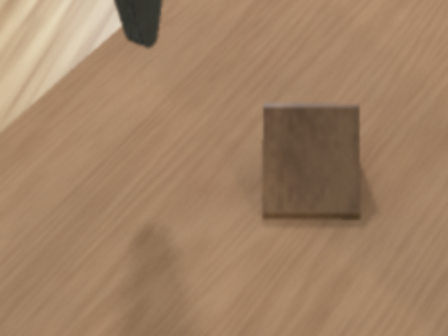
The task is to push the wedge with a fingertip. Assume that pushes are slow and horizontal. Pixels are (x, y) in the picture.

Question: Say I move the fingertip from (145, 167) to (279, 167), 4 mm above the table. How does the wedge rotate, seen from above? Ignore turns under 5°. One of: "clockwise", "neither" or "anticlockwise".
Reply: neither
